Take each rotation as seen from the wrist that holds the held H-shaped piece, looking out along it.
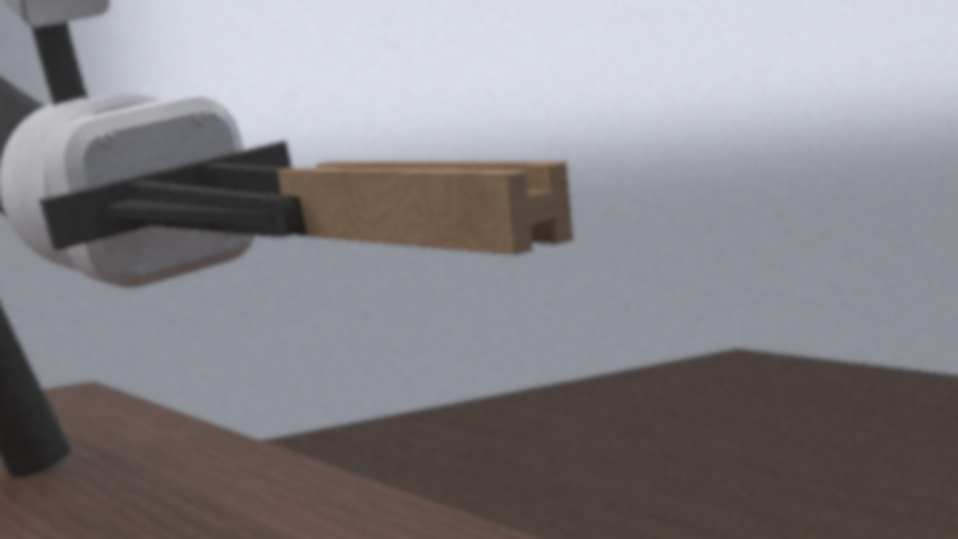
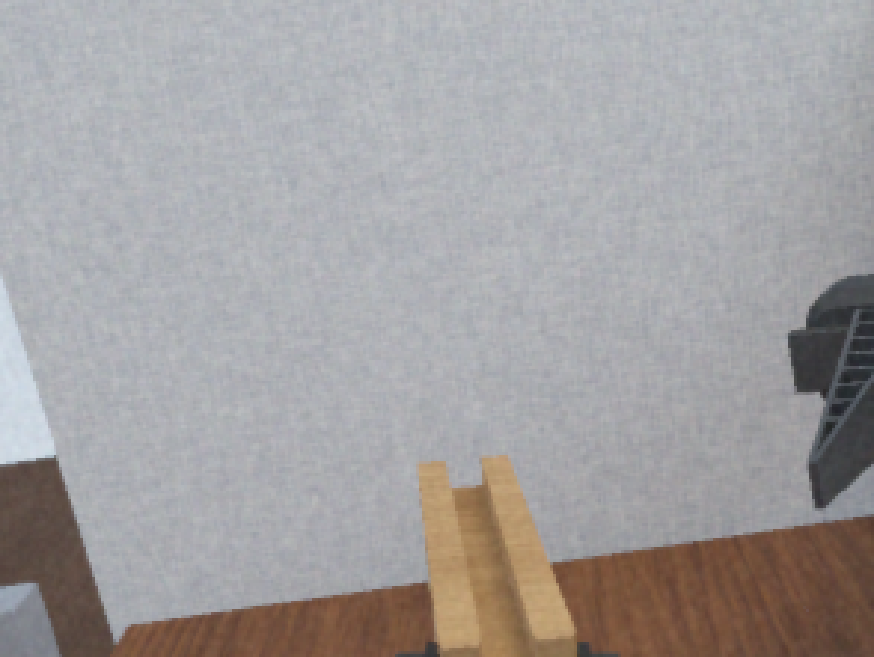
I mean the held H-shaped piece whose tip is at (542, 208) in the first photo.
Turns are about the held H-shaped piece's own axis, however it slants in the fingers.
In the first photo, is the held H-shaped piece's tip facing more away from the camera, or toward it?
toward
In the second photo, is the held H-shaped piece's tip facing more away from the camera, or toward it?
away
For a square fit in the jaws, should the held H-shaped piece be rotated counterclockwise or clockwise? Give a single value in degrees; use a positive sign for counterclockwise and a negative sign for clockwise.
-4
